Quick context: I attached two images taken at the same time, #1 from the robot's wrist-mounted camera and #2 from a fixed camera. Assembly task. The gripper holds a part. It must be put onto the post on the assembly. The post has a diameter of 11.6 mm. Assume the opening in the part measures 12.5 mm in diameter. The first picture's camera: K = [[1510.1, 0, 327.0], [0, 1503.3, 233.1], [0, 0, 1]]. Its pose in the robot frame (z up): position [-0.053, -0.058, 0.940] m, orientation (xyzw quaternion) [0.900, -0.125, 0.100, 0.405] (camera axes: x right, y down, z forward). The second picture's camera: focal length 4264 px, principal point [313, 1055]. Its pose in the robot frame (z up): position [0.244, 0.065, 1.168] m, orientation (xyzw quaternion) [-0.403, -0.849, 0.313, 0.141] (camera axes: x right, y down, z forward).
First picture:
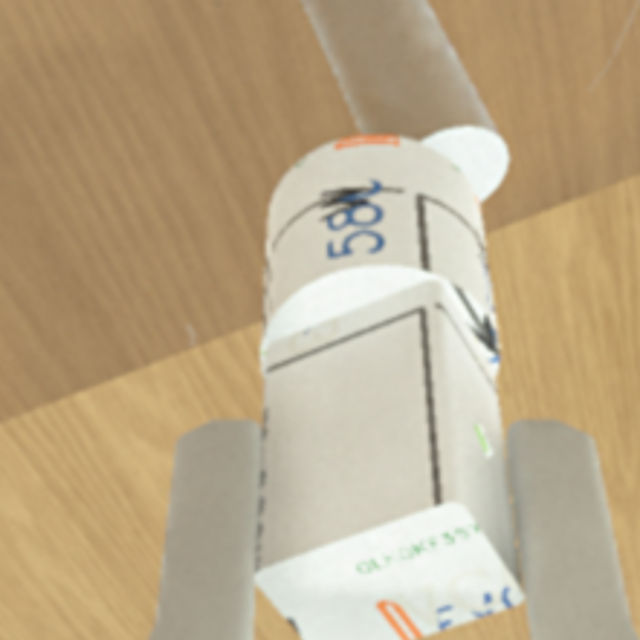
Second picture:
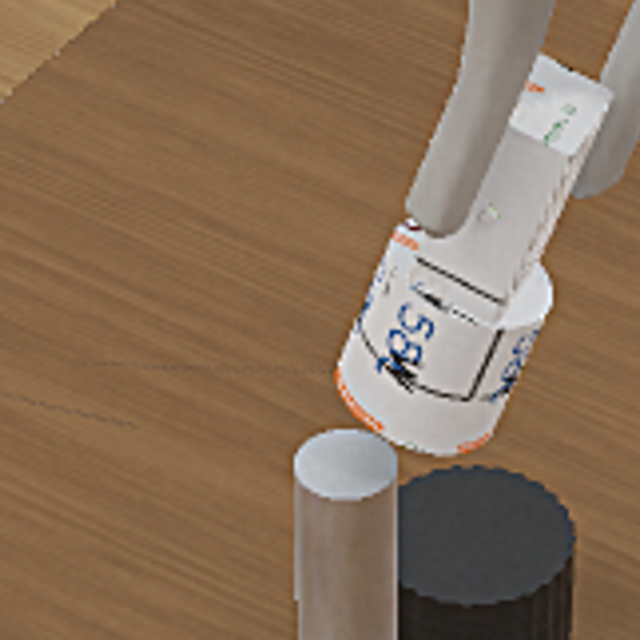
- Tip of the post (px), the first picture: [448, 174]
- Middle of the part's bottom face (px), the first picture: [374, 221]
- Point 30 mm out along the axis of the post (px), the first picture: [575, 430]
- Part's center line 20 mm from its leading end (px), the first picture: [380, 373]
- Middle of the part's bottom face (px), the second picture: [414, 399]
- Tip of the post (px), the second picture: [346, 464]
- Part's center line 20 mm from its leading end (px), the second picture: [476, 258]
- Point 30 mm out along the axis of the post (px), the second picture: [343, 250]
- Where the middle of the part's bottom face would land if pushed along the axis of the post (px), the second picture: [414, 434]
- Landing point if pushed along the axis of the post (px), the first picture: [356, 181]
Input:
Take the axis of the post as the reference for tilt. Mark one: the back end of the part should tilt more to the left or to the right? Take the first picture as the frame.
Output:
right
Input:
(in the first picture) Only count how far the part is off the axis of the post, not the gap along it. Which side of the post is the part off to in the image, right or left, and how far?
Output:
Left, 7.9 mm
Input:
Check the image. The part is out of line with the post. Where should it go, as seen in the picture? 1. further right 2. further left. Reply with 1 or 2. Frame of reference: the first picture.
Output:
1
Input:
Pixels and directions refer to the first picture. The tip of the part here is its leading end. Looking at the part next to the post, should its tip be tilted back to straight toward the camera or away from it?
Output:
Its tip should be tilted back toward the camera.
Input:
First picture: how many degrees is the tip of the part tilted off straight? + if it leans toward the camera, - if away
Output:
-15.8°
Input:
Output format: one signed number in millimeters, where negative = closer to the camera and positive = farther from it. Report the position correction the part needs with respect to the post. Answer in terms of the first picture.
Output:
4.4
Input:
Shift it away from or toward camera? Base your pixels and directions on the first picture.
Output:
Away
